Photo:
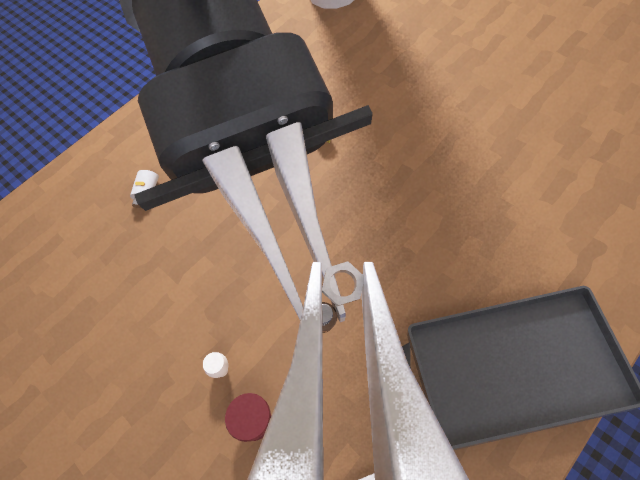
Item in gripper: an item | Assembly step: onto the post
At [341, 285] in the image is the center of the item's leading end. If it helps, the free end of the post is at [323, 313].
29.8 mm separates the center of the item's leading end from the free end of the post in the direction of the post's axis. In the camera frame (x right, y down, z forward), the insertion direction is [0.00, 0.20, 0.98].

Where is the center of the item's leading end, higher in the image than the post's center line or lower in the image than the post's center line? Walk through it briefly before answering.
Leading end at [341, 285], post at [323, 313]
Gap along the axis ≈ 29.8 mm
Pushed straight on, it lands at [338, 293]
Its miss has a component of 20.5 px toward the top of the picture
Scale that way ≈ 2.52 px/mm
Offset = 20.5 / 2.52 = 8.1 mm
Answer: Higher
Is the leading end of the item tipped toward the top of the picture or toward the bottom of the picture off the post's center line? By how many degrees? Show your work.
Leading end at [341, 285]
10 mm back along its center line: [344, 282]
If it were straight, that would be at [343, 281]
The difference has a component of 0.5 px toward the bottom of the picture
At about 3.12 px/mm, that's 0.5 / 3.12 = 0.2 mm
Its tail end leans asin(0.2 / 10) = 1° that way, so its leading end points toward the top of the picture
Answer: 1 degree up
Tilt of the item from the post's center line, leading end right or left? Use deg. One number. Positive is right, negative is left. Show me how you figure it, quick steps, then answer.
Leading end at [341, 285]
10 mm back along its center line: [344, 282]
If it were straight, that would be at [343, 281]
The difference has a component of 1.1 px right
At about 3.12 px/mm, that's 1.1 / 3.12 = 0.4 mm
Its tail end leans asin(0.4 / 10) = 2° that way, so its leading end points left
Answer: -2
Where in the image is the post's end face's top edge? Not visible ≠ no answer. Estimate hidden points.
[323, 303]
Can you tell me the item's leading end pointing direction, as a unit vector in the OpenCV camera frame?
[-0.03, 0.18, 0.98]
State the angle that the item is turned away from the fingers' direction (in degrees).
51
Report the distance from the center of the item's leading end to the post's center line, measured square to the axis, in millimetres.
10.2
